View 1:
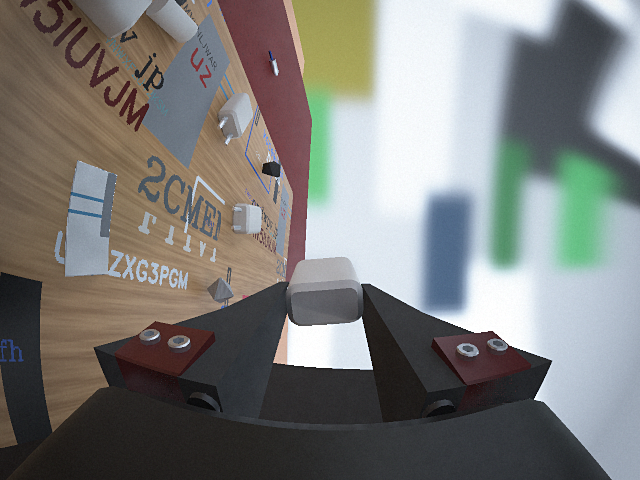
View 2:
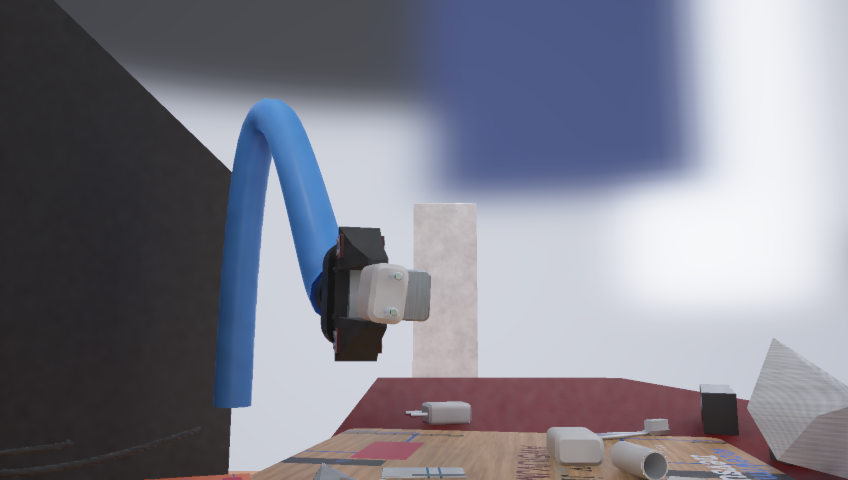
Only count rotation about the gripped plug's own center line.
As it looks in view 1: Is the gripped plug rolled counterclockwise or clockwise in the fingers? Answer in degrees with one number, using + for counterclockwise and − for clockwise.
6

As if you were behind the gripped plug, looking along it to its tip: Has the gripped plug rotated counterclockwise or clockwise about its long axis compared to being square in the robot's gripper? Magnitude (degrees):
6° counterclockwise

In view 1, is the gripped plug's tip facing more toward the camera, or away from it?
Away
